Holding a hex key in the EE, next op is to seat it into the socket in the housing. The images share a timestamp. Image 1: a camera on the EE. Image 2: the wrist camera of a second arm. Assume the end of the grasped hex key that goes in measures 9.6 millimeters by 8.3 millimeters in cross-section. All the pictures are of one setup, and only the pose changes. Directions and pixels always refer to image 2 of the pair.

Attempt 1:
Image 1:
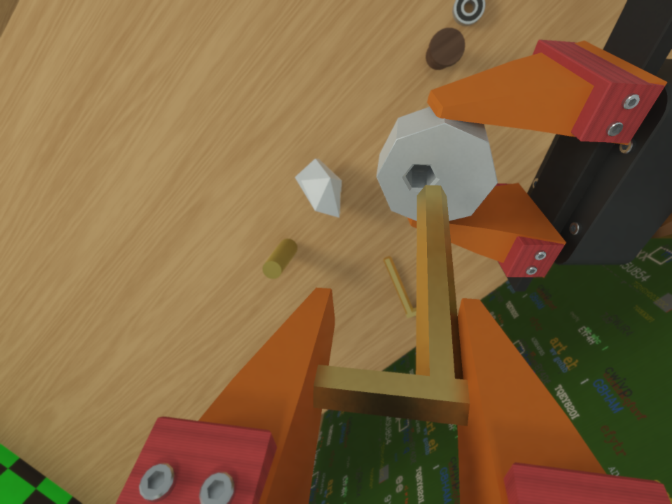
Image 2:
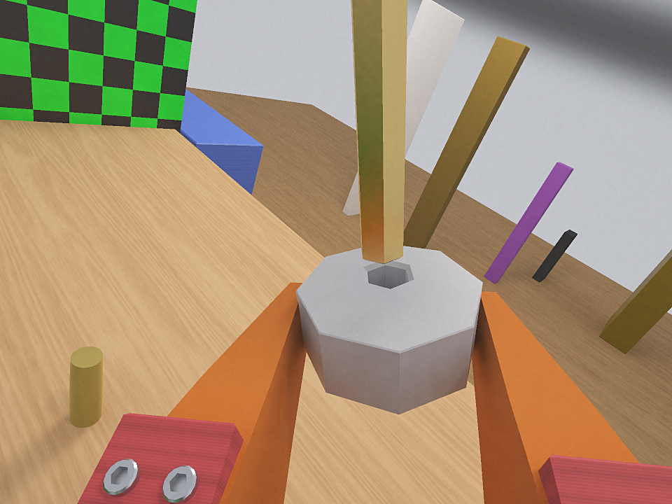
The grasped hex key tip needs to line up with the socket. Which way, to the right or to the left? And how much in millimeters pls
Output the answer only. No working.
Right, 1 mm
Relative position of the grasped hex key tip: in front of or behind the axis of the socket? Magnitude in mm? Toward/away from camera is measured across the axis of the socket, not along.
In front, 4 mm
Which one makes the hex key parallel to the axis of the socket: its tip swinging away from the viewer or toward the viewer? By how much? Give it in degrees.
0°
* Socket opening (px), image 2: [387, 273]

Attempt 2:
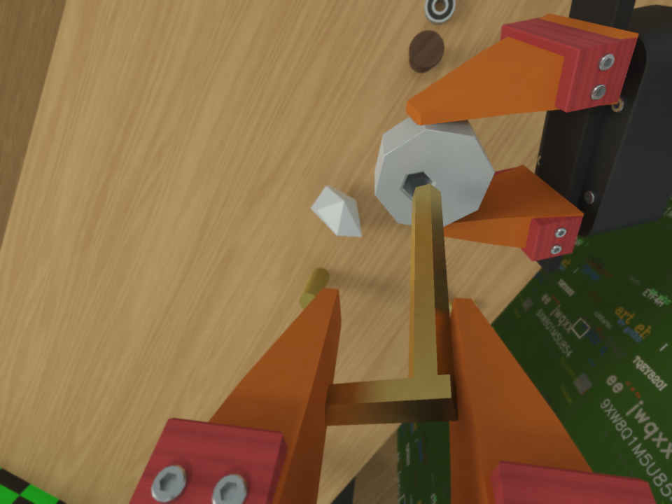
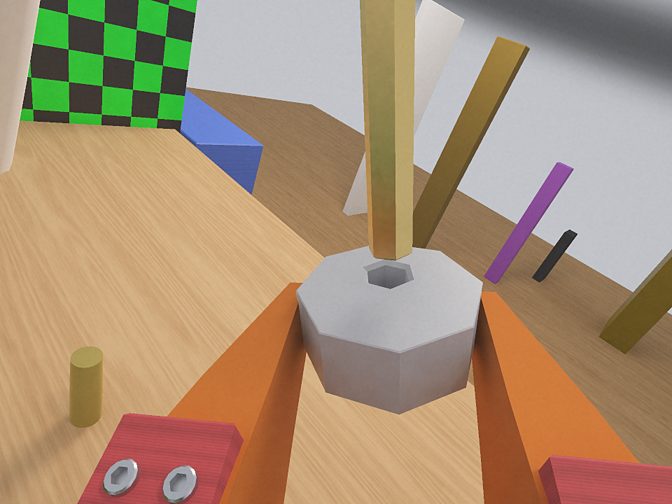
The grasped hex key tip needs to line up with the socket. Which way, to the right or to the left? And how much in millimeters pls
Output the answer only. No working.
Left, 1 mm
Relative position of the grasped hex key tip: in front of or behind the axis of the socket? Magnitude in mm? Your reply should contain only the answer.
In front, 2 mm
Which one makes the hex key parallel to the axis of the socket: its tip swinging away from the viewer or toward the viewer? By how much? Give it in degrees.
Away, 5°
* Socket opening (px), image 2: [387, 273]

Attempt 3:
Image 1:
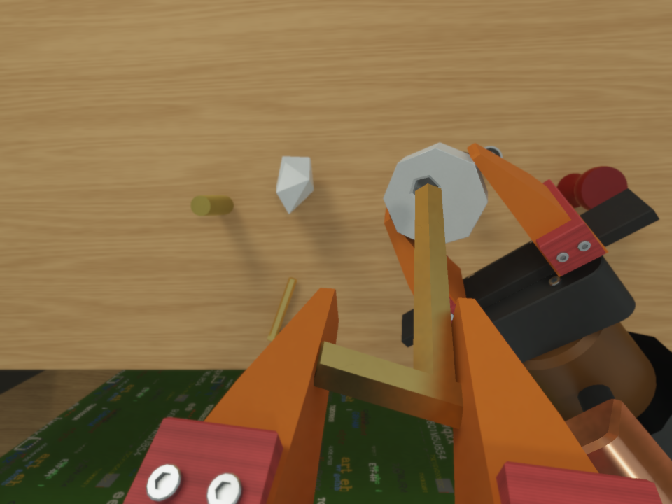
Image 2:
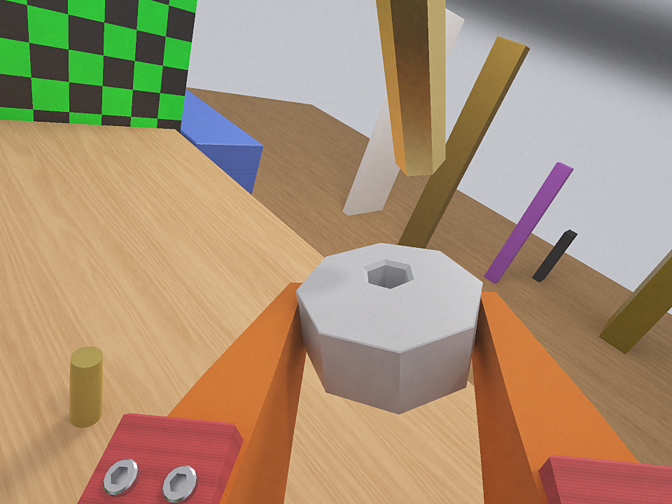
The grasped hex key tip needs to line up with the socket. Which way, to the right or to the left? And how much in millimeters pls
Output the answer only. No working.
Left, 6 mm
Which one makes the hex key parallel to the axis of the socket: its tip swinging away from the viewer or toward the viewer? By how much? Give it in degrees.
Toward, 22°
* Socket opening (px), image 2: [387, 273]

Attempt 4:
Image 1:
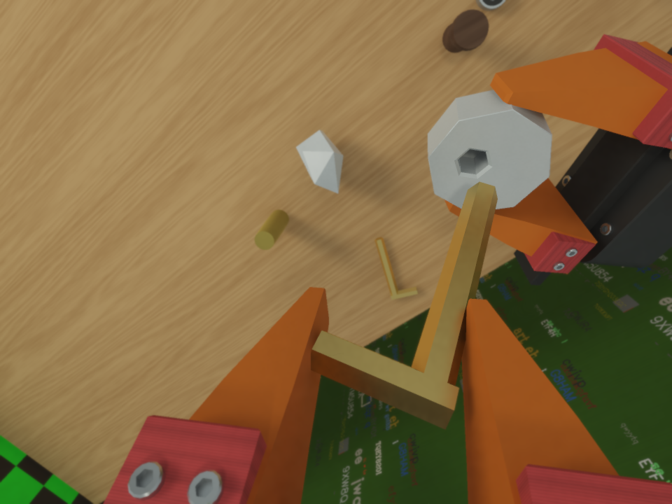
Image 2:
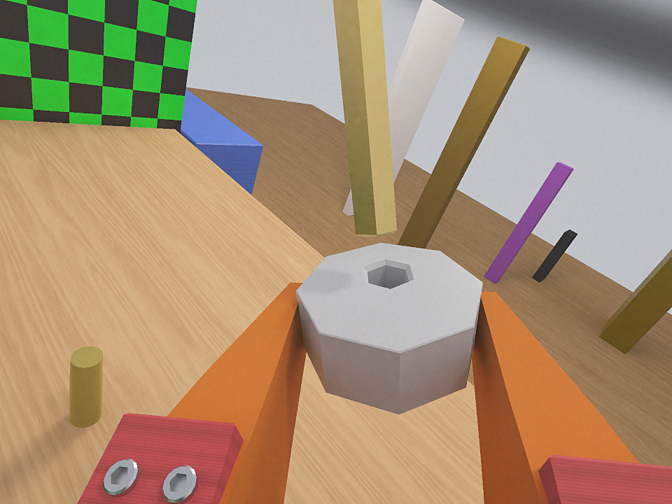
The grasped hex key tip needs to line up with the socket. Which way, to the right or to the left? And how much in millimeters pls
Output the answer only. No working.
Right, 2 mm
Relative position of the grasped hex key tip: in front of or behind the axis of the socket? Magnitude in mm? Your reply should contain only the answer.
In front, 3 mm
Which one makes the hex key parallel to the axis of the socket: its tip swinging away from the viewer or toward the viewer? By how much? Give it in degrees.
Away, 14°
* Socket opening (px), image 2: [387, 273]

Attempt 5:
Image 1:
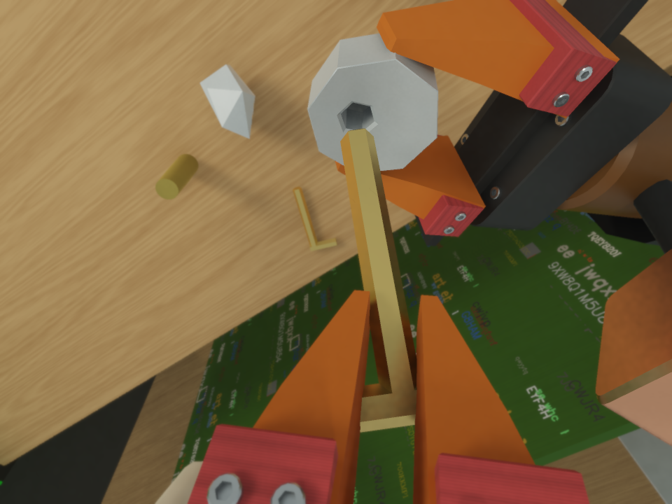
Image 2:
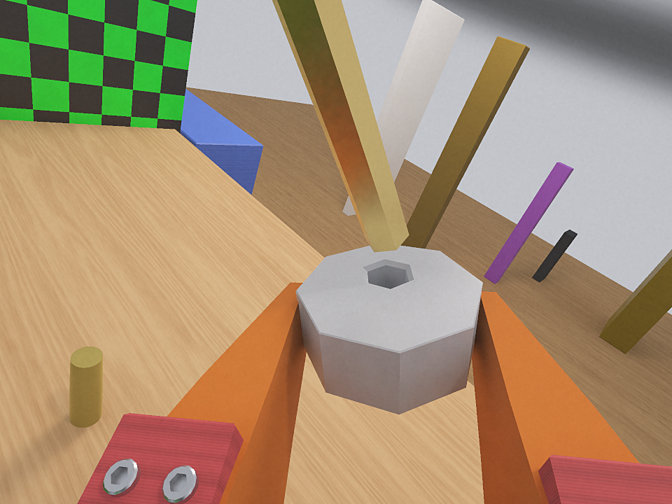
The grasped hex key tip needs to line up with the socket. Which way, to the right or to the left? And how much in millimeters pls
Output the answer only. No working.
0 mm
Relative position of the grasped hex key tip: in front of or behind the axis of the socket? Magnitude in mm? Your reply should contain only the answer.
0 mm
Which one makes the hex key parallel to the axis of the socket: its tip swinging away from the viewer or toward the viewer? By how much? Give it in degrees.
Toward, 16°
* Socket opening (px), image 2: [387, 273]
